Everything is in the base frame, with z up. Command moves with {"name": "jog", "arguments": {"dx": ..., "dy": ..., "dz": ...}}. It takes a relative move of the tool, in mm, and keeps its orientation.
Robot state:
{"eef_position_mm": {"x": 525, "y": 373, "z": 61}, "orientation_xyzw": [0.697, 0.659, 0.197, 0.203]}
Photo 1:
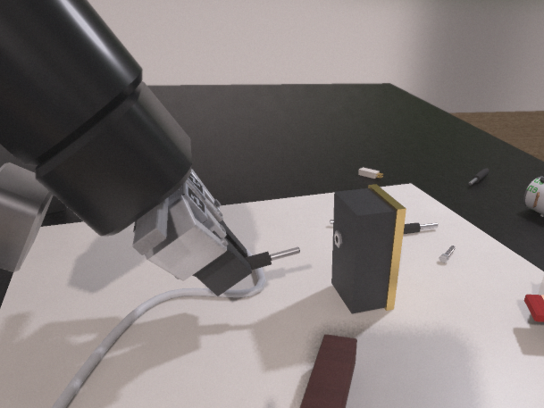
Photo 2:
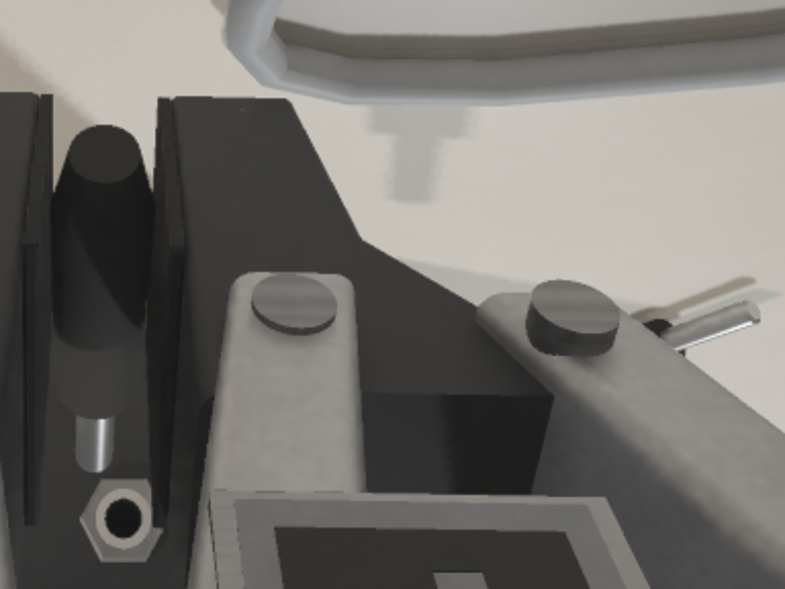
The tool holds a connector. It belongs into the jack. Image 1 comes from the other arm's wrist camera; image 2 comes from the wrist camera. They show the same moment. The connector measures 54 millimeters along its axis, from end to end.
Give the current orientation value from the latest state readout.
[0.697, 0.659, 0.197, 0.203]
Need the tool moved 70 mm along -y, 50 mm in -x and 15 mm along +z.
{"name": "jog", "arguments": {"dx": -50, "dy": -70, "dz": 15}}
